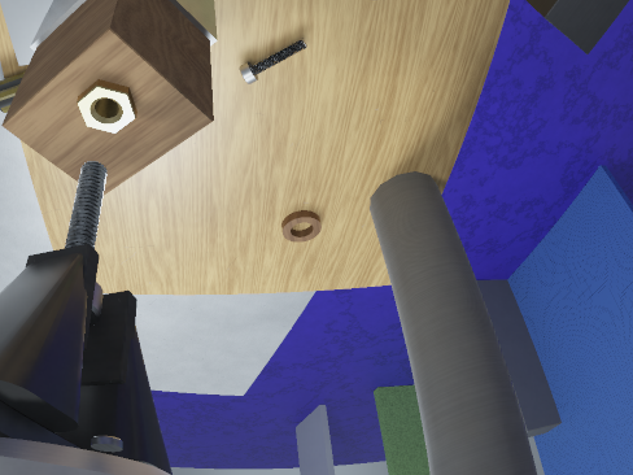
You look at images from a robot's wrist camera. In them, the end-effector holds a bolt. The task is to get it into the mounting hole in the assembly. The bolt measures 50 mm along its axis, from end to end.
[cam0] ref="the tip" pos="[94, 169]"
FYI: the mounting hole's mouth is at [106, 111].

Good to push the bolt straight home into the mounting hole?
Yes. It's lined up and straight, so push it straight in.
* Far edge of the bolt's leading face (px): [92, 178]
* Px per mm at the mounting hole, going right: 2.9
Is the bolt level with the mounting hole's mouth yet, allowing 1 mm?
No
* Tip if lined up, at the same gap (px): [94, 169]
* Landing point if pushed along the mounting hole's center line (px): [106, 110]
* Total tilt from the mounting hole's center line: 0°
